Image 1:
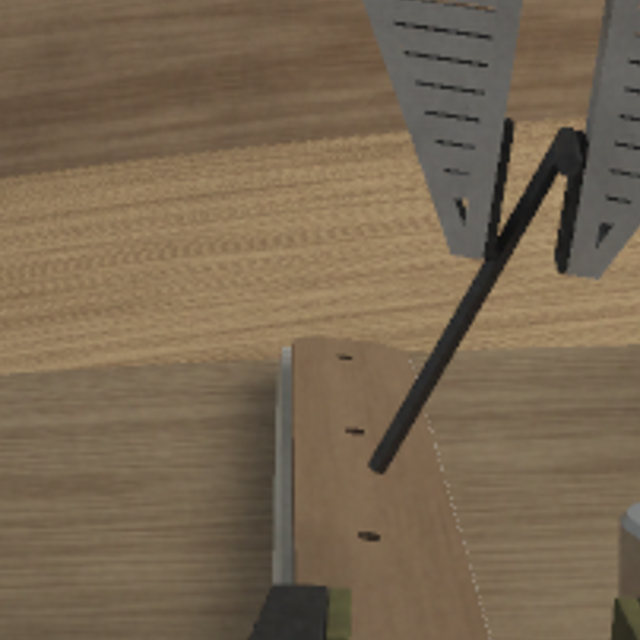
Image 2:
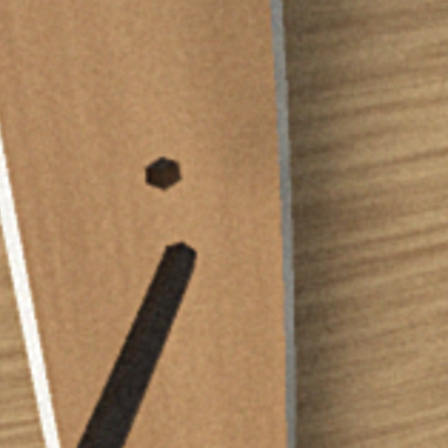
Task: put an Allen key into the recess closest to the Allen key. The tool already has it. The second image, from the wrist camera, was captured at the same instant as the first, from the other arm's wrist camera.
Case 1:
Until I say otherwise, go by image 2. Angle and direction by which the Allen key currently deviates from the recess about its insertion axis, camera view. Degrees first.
9.1° clockwise
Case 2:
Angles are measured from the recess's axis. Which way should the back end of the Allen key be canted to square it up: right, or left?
It should be canted right.
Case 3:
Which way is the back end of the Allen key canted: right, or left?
It's canted left.
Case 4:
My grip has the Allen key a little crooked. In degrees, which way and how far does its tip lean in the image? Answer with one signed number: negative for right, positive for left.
-18.5°
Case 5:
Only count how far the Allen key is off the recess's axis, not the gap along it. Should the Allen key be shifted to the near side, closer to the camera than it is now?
Yes
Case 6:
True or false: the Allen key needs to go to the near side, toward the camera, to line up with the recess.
True
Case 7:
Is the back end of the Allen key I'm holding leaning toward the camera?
Yes.
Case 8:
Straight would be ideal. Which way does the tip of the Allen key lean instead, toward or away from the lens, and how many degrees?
Away from the lens, 8.8°
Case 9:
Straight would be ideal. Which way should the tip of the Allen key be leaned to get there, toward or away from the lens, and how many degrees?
Toward the lens, 8.8°
